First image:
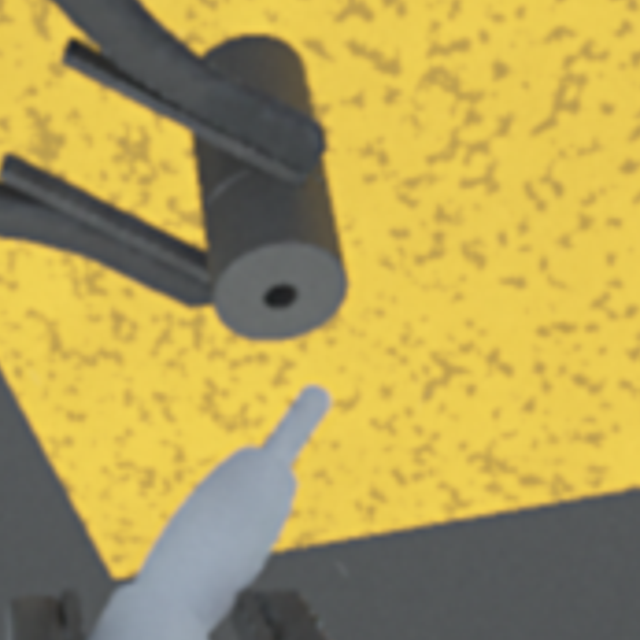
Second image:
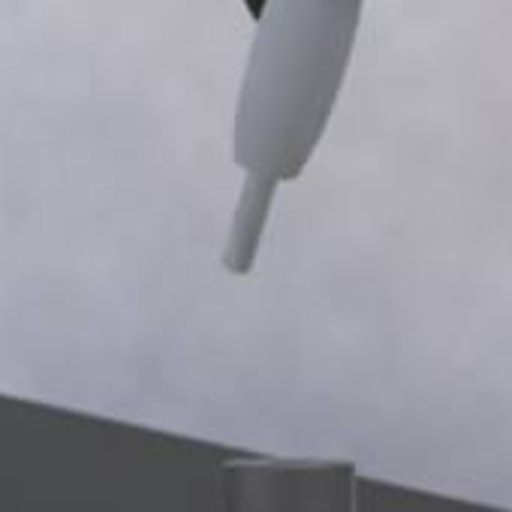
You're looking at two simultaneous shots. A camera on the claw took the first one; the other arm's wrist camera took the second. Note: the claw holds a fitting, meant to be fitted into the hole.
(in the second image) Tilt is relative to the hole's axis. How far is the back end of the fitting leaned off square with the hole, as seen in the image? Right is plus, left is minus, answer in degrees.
16°

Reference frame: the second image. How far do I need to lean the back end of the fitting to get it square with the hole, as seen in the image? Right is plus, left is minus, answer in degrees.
-16°

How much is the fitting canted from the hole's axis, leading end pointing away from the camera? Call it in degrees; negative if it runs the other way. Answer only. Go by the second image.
30

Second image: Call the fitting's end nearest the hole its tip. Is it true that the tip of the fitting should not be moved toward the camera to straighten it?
No

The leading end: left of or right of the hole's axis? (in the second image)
left

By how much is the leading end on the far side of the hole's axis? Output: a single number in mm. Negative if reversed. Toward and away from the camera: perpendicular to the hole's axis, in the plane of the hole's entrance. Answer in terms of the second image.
-3.6
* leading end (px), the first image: (317, 397)
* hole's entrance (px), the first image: (280, 296)
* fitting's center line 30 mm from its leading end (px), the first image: (189, 580)
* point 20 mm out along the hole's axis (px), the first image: (300, 415)
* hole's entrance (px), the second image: (288, 461)
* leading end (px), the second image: (235, 266)
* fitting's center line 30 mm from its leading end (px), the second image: (310, 16)
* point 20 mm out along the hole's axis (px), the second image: (290, 302)
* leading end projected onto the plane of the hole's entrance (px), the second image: (233, 463)
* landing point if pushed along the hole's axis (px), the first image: (291, 249)

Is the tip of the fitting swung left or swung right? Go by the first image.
It's swung right.

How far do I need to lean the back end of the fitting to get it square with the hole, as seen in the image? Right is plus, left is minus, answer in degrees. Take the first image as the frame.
32°
